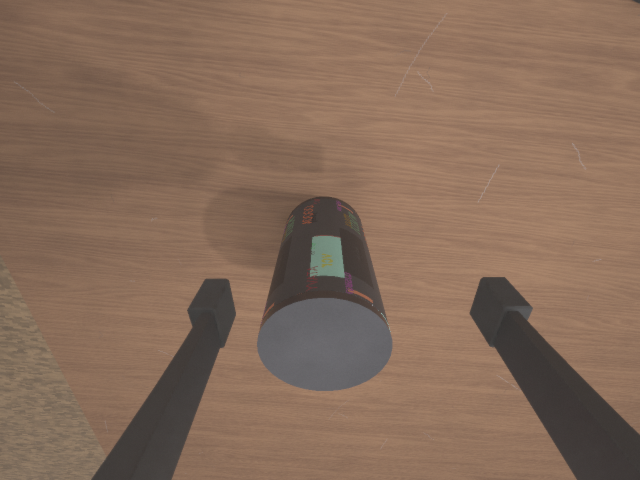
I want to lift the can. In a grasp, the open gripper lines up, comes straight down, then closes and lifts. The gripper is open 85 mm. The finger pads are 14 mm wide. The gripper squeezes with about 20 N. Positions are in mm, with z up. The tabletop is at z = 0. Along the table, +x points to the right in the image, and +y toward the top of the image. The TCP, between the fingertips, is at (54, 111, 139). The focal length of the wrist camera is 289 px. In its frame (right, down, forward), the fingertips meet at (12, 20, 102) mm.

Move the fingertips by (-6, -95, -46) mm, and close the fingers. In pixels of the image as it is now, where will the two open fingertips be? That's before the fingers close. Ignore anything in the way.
(265, 362) and (394, 362)

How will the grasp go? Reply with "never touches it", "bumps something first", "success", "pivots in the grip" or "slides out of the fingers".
never touches it
